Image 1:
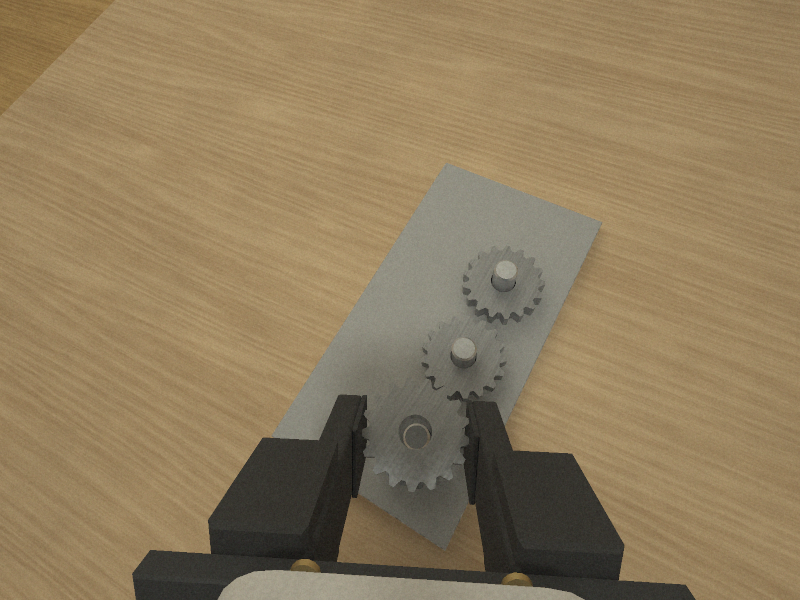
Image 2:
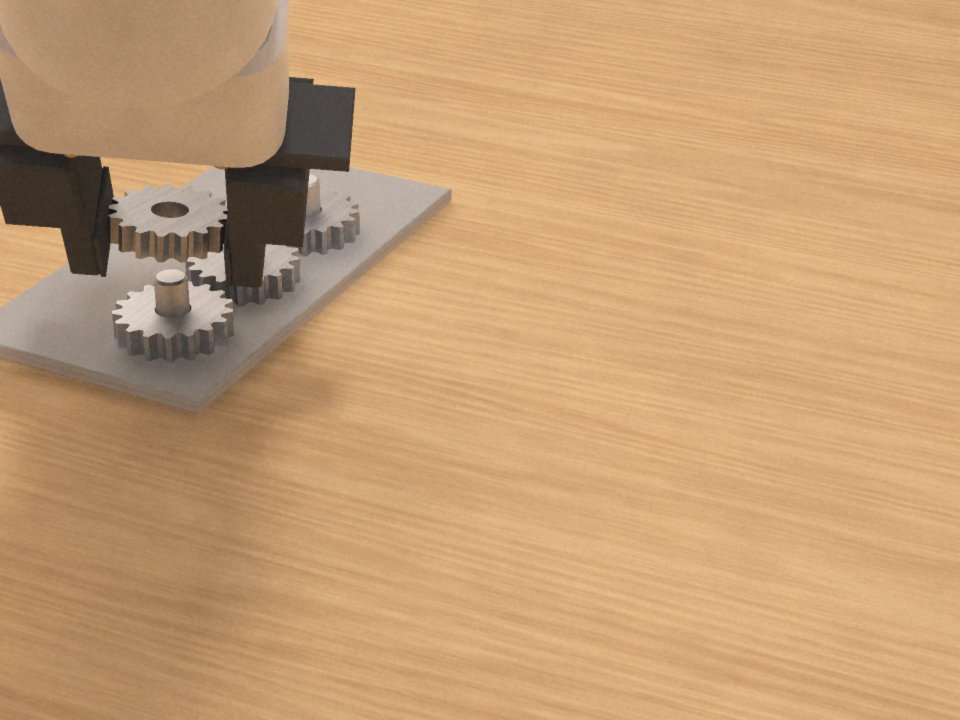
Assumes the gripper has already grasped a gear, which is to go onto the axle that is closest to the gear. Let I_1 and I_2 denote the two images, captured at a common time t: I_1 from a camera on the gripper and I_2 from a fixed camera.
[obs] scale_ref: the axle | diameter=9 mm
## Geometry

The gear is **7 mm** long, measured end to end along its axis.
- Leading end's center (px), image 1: (415, 434)
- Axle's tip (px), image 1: (416, 436)
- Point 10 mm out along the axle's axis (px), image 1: (413, 434)
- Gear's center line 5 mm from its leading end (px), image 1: (415, 432)
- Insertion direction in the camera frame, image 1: [0.11, 0.38, 0.92]
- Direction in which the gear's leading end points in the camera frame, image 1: [0.03, 0.39, 0.92]
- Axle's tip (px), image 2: (170, 275)
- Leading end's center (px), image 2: (169, 235)
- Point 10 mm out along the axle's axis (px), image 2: (167, 242)
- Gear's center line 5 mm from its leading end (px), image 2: (169, 217)
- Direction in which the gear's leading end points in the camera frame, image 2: [-0.10, 0.87, 0.49]
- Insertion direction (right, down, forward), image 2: [-0.02, 0.87, 0.50]
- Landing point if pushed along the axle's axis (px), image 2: (172, 276)
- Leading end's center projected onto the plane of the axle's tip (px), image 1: (418, 438)
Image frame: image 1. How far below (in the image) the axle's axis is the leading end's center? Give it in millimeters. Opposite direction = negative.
0.4
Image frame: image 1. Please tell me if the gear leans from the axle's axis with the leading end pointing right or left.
Left
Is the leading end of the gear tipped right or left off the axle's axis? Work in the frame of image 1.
Left
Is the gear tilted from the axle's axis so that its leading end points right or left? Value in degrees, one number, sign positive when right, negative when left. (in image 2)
-5
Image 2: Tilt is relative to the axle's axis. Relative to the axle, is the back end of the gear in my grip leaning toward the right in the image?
Yes
